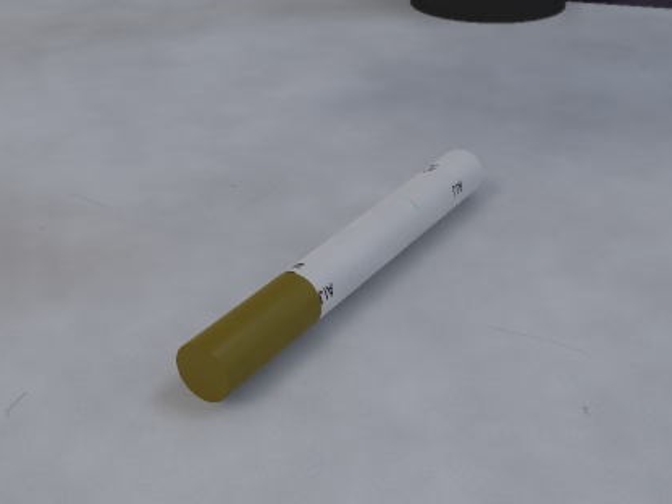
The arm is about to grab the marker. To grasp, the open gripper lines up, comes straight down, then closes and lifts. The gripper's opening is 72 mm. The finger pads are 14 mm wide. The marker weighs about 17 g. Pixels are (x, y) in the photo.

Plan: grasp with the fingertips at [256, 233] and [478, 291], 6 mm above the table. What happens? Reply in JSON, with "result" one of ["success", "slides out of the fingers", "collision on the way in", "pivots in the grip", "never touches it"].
{"result": "success"}
